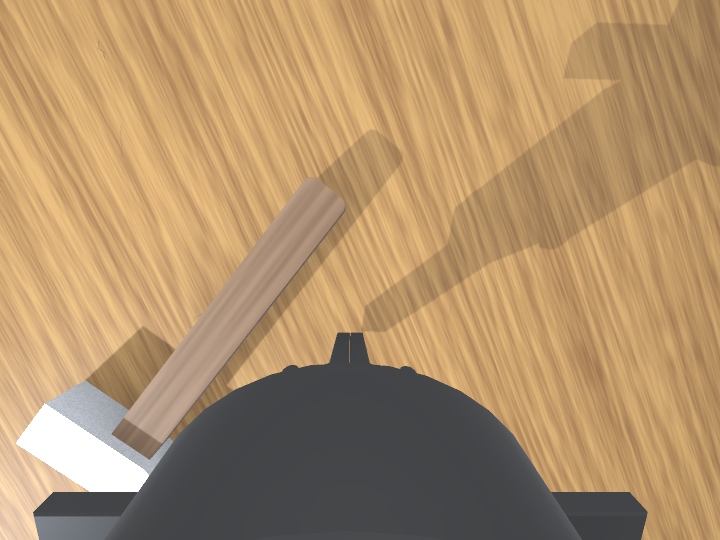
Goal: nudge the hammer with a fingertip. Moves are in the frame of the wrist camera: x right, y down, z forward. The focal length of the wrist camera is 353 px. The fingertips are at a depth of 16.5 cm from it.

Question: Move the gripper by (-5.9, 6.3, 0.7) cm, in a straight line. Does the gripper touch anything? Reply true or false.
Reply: false

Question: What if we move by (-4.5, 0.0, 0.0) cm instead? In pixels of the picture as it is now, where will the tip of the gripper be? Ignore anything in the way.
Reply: (254, 343)

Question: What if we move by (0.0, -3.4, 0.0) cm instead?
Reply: (349, 270)

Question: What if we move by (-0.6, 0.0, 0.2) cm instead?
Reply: (337, 343)
